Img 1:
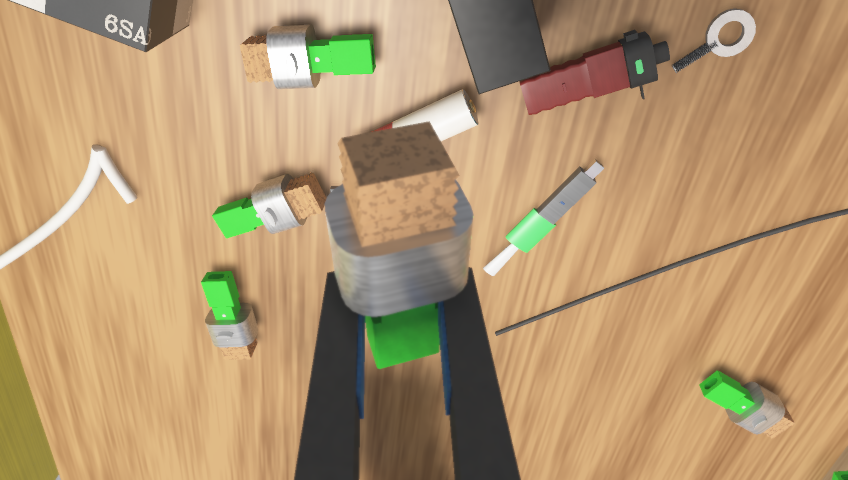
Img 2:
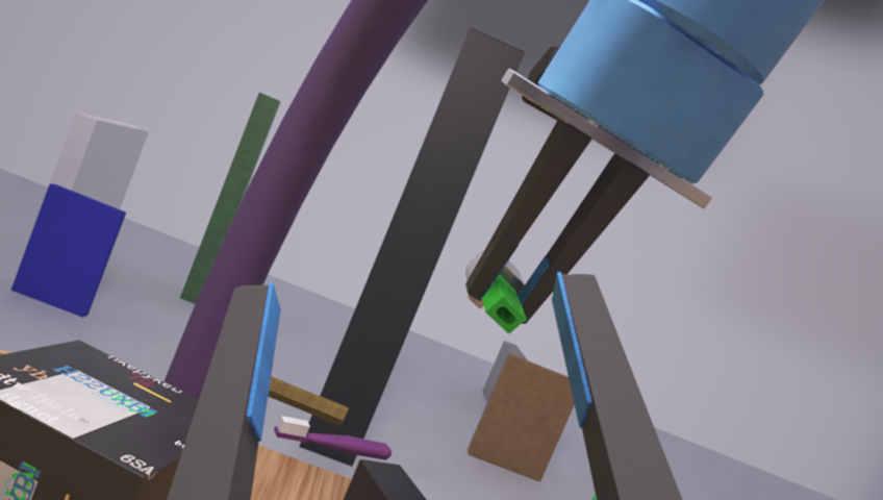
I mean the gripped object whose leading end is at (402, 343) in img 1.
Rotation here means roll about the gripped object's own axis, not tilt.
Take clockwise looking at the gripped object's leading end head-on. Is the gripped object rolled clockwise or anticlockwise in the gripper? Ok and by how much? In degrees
clockwise, 15°
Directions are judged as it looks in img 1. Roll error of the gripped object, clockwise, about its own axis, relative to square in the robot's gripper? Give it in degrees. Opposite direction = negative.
-15
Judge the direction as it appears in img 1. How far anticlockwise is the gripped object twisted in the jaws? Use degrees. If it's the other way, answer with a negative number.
15
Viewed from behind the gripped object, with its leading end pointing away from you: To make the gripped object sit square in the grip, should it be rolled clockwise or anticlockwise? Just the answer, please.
clockwise
